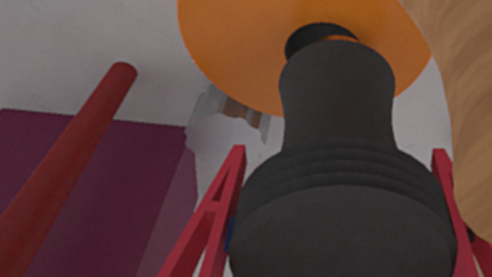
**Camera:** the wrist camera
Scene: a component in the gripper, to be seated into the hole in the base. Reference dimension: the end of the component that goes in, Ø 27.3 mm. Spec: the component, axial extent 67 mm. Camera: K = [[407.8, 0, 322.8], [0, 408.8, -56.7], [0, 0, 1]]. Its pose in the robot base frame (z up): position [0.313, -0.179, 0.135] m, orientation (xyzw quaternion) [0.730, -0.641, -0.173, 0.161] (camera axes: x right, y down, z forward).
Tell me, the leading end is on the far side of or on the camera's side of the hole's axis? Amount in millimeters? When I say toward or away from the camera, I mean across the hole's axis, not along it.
0.9 mm to the camera's side
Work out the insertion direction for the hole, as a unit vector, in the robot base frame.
[0.00, 0.00, -1.00]
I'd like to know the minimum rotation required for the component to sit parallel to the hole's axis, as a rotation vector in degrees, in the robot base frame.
[-2, -4, 0]
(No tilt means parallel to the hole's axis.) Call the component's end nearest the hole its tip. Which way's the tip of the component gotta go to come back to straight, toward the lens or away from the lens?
Toward
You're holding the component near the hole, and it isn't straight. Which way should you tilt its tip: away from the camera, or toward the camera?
toward
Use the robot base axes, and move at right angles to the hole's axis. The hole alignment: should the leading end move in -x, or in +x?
-x
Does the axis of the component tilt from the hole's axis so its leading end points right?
no
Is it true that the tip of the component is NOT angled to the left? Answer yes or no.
no
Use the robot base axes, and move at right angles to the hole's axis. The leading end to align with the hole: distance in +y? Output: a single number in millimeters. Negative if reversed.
4.9
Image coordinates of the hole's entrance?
(323, 53)
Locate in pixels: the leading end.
(336, 64)
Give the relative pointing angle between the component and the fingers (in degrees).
2
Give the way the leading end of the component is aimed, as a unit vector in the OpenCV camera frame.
[0.01, -0.40, 0.92]
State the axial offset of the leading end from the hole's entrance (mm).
6.4
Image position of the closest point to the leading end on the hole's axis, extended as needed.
(322, 65)
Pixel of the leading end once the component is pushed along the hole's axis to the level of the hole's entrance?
(336, 52)
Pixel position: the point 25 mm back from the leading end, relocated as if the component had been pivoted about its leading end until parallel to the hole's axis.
(334, 121)
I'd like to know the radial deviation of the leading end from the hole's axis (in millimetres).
5.1
